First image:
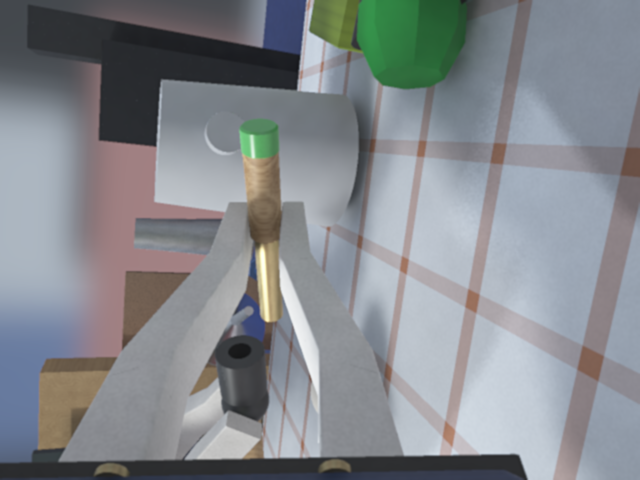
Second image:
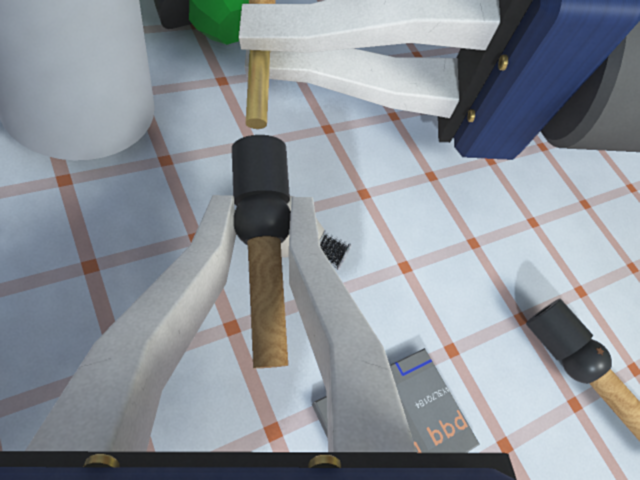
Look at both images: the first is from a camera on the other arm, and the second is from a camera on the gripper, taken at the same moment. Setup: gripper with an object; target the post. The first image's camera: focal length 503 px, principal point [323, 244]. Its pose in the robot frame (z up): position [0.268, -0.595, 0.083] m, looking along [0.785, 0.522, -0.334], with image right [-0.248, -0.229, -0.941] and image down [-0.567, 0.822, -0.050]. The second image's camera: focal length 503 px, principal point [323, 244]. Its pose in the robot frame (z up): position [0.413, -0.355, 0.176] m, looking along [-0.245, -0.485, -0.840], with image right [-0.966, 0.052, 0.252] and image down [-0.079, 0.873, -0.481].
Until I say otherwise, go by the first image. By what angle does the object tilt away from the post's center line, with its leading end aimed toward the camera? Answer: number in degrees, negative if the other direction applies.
-5
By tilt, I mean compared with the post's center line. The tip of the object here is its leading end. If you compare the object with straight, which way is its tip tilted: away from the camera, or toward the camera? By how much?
Away from the camera, 5 degrees
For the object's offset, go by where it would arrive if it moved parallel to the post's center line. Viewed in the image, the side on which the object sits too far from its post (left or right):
Left
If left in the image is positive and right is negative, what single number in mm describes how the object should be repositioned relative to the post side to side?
-12 mm
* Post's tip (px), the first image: [272, 313]
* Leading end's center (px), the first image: [239, 350]
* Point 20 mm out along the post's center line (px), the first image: [274, 353]
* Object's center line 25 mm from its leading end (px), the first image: [245, 400]
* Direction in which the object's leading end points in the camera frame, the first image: [0.00, -0.86, -0.51]
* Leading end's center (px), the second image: [259, 147]
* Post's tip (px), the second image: [256, 123]
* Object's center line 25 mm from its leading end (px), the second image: [262, 220]
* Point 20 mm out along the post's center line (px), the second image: [253, 175]
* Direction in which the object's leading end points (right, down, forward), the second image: [-0.08, -0.96, 0.27]
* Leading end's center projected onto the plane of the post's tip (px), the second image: [261, 105]
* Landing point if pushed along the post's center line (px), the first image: [235, 319]
